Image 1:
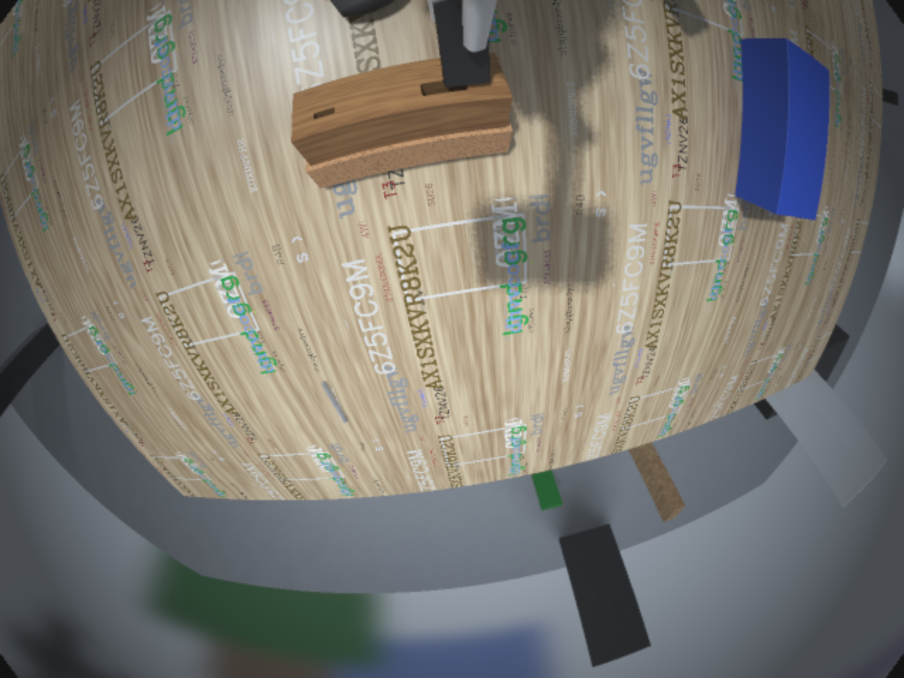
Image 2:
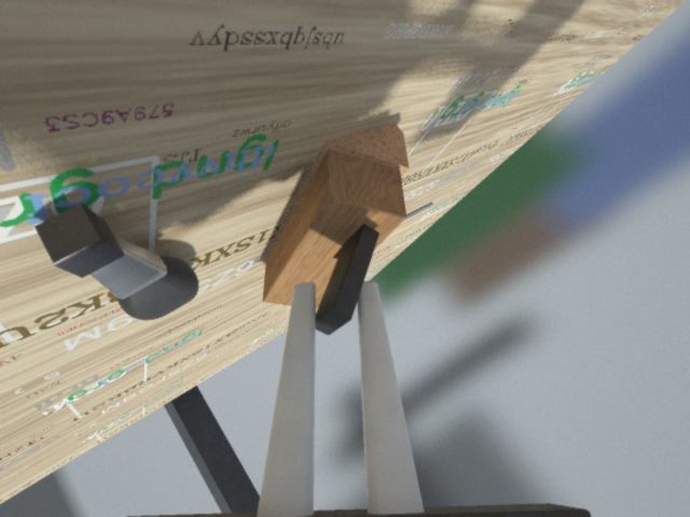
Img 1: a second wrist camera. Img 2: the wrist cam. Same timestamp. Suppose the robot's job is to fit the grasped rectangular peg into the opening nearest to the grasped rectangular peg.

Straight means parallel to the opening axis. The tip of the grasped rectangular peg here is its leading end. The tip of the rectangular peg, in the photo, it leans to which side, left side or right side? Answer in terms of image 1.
right
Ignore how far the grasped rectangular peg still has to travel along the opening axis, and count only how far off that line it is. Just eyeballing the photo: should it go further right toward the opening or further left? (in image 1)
It should go further left.
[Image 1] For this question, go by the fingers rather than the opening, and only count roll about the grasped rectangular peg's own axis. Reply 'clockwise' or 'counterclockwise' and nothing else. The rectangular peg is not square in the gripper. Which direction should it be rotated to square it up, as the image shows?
counterclockwise
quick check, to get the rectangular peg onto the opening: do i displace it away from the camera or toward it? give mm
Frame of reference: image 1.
toward the camera, 1.6 mm
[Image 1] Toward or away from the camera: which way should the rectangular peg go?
Toward the camera
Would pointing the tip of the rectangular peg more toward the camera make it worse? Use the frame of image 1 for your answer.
Yes
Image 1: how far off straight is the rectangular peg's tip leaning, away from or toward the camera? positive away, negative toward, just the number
-19.8°
